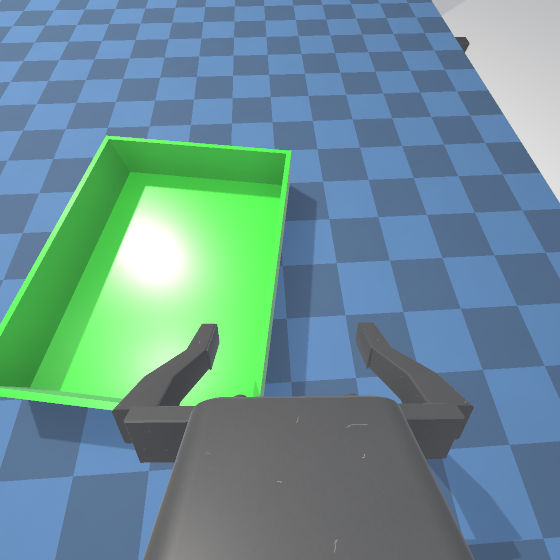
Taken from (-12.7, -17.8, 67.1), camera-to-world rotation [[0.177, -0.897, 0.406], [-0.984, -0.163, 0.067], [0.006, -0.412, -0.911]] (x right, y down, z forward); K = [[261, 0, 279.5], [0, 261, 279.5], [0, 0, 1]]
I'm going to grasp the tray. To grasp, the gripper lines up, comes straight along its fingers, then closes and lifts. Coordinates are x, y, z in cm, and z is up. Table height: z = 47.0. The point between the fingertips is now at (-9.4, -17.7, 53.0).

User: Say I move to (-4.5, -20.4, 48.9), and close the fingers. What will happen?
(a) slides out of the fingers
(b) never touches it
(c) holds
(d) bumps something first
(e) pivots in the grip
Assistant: d

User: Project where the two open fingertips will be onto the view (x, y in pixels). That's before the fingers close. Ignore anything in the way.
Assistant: (281, 287) and (380, 287)

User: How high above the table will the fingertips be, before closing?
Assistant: 1.9 cm

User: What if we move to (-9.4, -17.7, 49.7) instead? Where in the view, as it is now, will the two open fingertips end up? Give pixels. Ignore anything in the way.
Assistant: (229, 344) and (342, 343)

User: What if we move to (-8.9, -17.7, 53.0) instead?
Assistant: (221, 323) and (357, 322)

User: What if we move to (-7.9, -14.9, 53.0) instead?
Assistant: (178, 298) and (309, 297)

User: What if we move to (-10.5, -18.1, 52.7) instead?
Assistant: (221, 355) and (360, 353)
